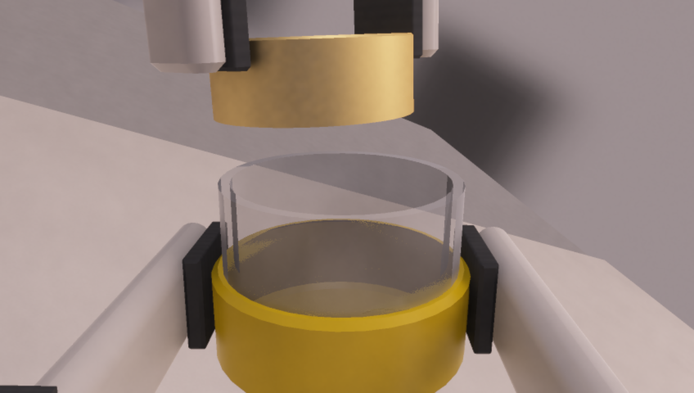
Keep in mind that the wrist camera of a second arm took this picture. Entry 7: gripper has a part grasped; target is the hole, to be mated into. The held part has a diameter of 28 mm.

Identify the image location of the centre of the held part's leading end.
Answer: (314, 112)

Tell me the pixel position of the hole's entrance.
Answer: (341, 178)

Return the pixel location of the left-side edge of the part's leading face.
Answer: (215, 116)

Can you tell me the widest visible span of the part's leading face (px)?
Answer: 199 px

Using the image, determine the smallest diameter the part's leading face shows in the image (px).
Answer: 25 px

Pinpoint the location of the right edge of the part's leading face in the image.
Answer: (412, 109)

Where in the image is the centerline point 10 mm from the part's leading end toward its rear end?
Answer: (310, 39)

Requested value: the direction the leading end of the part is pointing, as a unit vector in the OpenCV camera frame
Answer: [0.03, 0.96, 0.26]

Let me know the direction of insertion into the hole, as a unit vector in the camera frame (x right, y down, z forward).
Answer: [-0.01, 0.95, 0.30]

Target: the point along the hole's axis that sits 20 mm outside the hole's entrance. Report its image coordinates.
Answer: (342, 17)

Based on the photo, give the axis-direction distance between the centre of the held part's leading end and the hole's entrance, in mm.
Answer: 7.0 mm

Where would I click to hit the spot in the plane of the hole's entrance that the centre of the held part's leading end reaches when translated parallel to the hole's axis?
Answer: (314, 161)

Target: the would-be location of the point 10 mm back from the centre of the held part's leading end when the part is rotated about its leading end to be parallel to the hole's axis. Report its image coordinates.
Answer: (313, 39)

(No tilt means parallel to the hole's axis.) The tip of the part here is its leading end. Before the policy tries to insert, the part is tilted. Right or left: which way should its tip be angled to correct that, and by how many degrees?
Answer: Left, 2 degrees

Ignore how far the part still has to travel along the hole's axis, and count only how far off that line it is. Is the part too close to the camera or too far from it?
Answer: Too far

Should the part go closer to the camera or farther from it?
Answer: Closer

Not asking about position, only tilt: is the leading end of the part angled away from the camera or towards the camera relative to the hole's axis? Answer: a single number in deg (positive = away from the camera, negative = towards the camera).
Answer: -2
